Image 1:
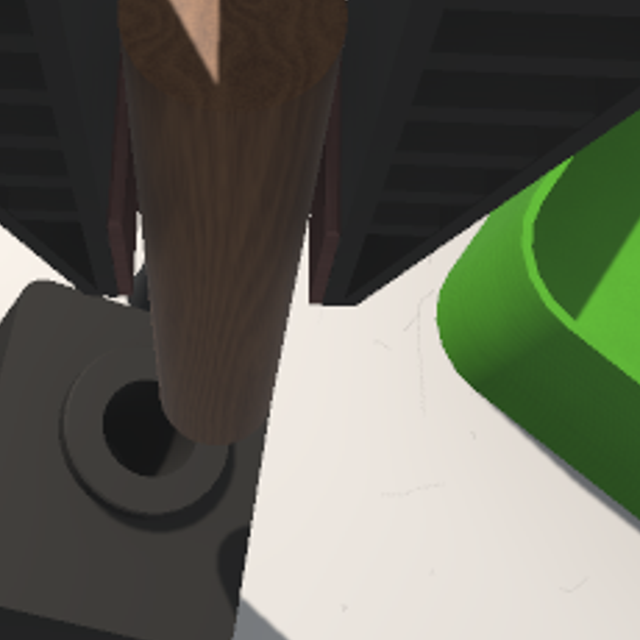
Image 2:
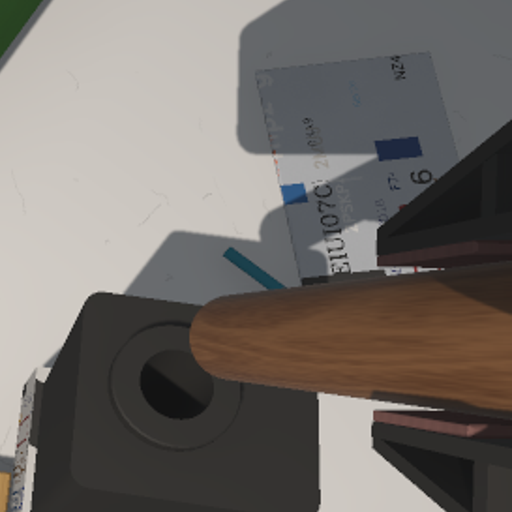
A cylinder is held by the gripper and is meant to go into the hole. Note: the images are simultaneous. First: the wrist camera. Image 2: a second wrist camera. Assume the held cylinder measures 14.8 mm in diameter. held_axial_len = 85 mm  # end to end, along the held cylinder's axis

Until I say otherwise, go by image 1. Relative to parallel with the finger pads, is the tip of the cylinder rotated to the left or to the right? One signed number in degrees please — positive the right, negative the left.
0

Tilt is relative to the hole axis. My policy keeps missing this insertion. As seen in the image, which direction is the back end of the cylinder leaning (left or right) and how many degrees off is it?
Left, 22 degrees

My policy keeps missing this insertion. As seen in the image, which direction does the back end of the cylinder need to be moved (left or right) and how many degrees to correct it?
Right, 22 degrees

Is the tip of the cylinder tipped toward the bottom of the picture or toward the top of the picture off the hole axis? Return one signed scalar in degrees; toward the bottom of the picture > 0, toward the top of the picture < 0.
0

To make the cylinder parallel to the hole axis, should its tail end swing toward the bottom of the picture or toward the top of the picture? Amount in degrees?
0°

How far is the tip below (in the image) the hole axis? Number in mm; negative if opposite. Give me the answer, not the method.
1.3

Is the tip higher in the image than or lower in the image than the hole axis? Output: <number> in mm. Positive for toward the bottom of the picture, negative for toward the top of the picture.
1.3
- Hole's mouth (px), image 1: (150, 427)
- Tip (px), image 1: (216, 390)
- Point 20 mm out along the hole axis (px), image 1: (198, 393)
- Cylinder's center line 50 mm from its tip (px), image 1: (223, 235)
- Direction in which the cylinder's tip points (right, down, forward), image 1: [-0.02, 0.33, 0.94]
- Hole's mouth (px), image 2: (176, 384)
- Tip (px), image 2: (231, 337)
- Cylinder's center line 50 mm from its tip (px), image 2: (410, 338)
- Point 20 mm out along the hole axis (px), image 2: (210, 350)
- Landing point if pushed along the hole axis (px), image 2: (183, 384)
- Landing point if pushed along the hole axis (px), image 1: (149, 436)

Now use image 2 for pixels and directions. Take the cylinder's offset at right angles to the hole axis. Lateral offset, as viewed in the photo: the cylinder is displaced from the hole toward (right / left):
Right

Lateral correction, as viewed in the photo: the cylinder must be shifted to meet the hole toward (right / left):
Left
